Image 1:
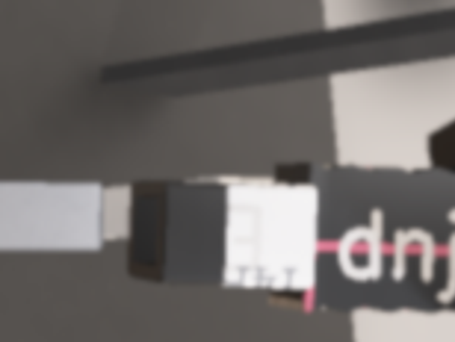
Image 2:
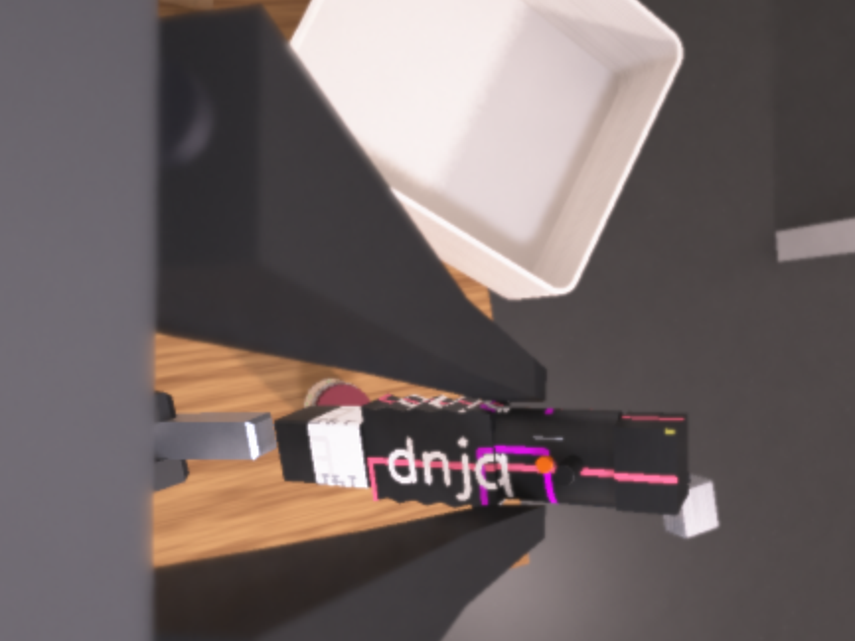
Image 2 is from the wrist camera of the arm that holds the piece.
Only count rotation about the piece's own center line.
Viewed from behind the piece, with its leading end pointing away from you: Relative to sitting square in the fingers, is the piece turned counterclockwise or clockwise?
Counterclockwise

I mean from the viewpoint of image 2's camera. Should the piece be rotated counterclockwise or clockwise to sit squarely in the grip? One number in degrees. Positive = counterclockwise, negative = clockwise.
-18
